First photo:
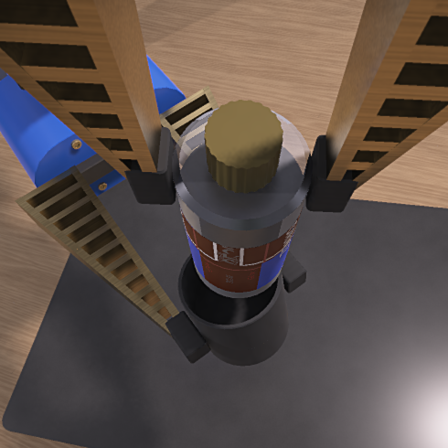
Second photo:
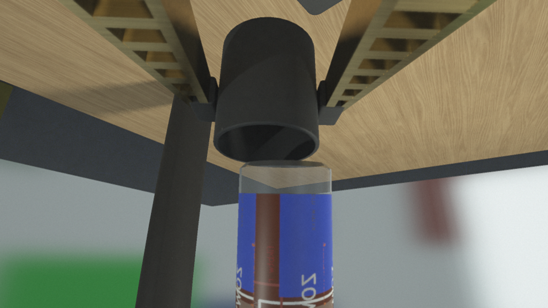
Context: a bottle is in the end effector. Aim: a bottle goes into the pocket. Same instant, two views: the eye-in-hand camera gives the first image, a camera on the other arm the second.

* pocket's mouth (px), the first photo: (229, 279)
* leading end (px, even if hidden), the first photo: (238, 255)
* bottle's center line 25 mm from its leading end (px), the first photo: (239, 232)
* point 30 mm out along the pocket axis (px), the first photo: (215, 239)
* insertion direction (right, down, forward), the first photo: [0.13, 0.48, 0.87]
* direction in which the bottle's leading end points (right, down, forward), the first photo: [-0.03, 0.30, 0.95]
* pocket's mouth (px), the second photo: (266, 147)
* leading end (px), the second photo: (285, 164)
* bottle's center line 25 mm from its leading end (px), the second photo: (284, 231)
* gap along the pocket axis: 8 mm
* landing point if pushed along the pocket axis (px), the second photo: (285, 146)
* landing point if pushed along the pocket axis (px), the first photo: (241, 265)
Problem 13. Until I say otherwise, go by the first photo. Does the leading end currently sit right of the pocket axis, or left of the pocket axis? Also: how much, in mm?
6 mm right
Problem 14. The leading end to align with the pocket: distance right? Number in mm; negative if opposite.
-6
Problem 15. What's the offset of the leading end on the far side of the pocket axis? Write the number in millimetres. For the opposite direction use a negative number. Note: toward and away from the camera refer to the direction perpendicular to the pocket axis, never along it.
4
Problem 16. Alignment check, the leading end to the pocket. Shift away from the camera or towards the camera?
towards
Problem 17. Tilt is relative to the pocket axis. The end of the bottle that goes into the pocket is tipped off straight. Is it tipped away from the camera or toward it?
away
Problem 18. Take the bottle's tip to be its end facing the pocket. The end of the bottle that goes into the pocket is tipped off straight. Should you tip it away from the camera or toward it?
toward
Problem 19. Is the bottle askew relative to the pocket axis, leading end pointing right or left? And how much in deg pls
5° left
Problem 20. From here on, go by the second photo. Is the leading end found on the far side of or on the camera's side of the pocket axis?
camera's side
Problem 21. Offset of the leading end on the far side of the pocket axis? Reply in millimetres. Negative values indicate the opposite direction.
-2
